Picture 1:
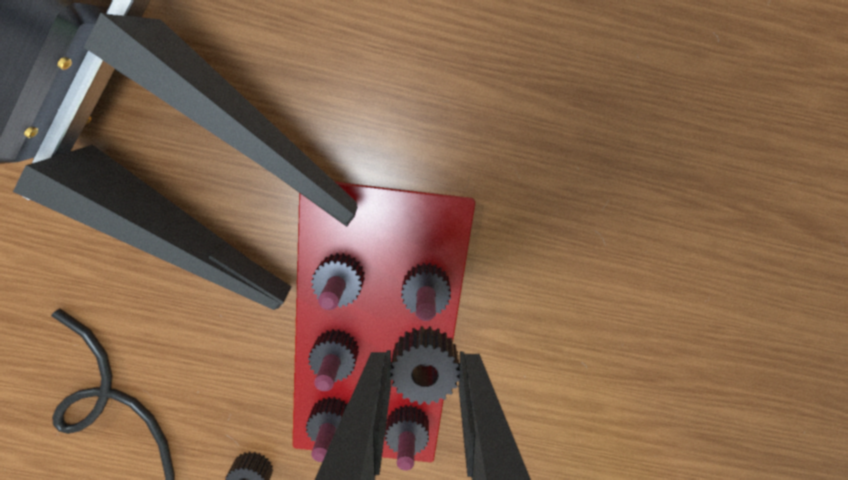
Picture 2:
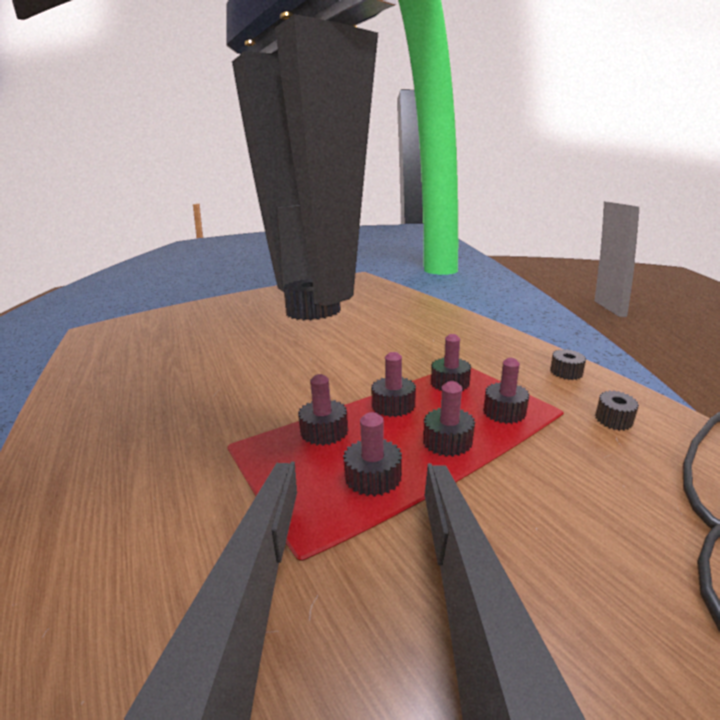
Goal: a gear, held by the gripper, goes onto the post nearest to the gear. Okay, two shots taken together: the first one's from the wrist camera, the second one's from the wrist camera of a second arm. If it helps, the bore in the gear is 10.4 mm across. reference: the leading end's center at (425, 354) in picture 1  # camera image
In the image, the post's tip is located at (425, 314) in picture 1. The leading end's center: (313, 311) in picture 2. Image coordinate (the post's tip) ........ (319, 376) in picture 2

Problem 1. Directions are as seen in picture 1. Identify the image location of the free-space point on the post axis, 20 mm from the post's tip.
(425, 336)
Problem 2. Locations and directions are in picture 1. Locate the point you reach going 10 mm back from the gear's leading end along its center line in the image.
(425, 369)
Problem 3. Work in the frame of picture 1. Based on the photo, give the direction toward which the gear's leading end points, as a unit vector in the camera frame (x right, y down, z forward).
[0.01, -0.32, 0.95]
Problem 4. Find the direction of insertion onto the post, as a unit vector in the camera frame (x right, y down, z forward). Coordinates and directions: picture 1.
[0.01, -0.32, 0.95]
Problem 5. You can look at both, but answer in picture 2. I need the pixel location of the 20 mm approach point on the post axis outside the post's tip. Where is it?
(315, 339)
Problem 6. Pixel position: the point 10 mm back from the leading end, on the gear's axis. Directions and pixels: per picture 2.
(311, 291)
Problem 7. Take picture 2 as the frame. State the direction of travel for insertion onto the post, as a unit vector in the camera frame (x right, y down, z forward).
[0.04, 0.91, 0.41]
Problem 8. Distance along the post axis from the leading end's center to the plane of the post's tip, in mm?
34 mm
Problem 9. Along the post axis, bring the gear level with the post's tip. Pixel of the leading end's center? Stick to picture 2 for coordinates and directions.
(319, 376)
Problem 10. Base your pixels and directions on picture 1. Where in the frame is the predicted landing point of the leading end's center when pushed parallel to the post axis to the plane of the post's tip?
(425, 313)
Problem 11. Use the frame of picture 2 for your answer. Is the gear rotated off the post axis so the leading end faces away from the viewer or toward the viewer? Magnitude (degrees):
0°
